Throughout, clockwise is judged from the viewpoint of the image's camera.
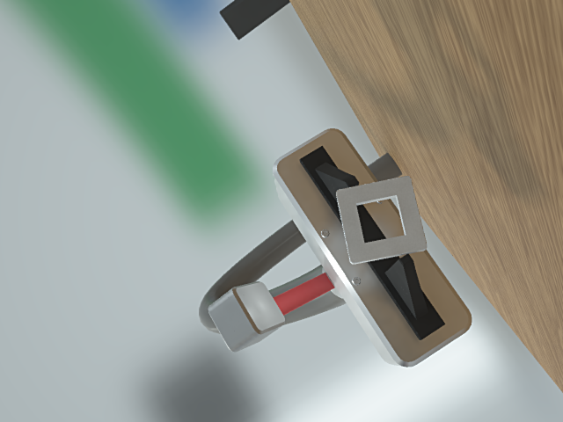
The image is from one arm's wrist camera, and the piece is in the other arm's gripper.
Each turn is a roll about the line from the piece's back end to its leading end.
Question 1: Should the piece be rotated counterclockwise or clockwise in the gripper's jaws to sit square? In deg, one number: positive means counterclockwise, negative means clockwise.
22
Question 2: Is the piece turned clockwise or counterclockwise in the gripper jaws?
Clockwise
